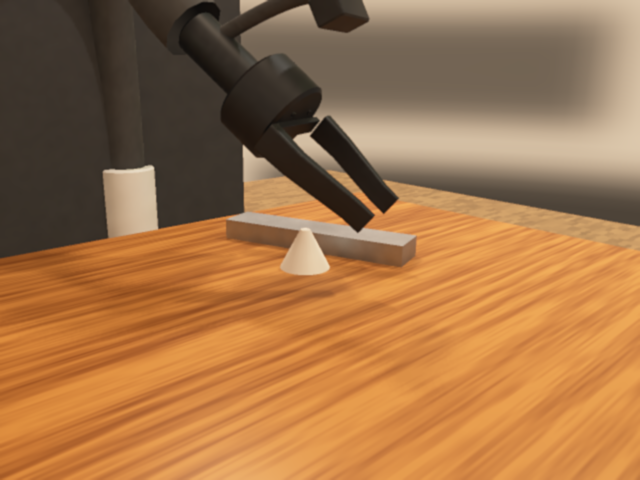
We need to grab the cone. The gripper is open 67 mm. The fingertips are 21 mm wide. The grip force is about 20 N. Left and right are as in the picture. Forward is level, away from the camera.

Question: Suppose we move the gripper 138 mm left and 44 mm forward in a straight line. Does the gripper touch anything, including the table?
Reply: No.
